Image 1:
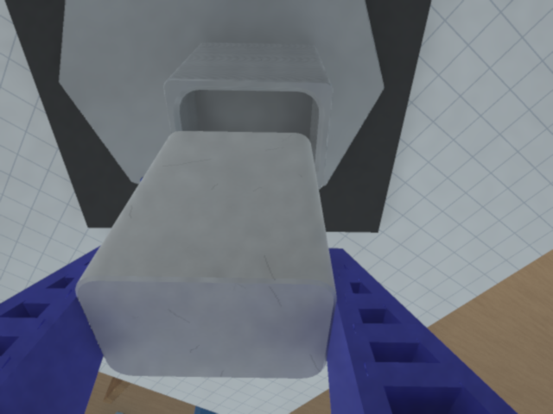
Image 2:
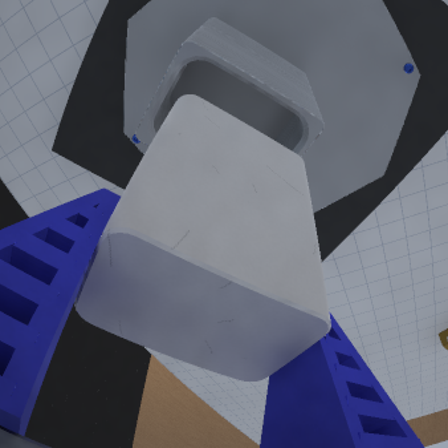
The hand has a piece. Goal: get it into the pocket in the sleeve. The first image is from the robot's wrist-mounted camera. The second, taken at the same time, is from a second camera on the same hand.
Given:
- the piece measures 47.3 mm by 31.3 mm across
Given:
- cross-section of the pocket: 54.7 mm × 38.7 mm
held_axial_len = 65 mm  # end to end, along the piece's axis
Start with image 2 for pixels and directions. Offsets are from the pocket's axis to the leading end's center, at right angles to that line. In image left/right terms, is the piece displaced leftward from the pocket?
No
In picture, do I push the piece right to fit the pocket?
No
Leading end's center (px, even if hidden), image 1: (240, 173)
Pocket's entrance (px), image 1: (249, 140)
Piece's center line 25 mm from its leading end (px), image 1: (232, 216)
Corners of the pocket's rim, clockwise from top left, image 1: (174, 90), (321, 93), (313, 182), (188, 180)
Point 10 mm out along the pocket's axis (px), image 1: (247, 151)
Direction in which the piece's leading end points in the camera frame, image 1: [0.01, -0.57, 0.82]
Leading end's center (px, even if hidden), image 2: (224, 162)
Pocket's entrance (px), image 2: (227, 129)
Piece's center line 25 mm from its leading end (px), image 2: (216, 206)
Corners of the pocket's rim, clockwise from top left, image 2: (189, 52), (312, 126), (259, 195), (145, 134)
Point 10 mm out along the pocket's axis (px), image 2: (224, 140)
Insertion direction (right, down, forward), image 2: [0.01, -0.57, 0.82]
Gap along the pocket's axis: 26.1 mm
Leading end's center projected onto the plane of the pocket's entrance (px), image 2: (231, 129)
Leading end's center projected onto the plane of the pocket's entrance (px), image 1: (246, 141)
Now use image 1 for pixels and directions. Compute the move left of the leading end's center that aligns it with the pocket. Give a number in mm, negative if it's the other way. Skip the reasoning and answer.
-1.2
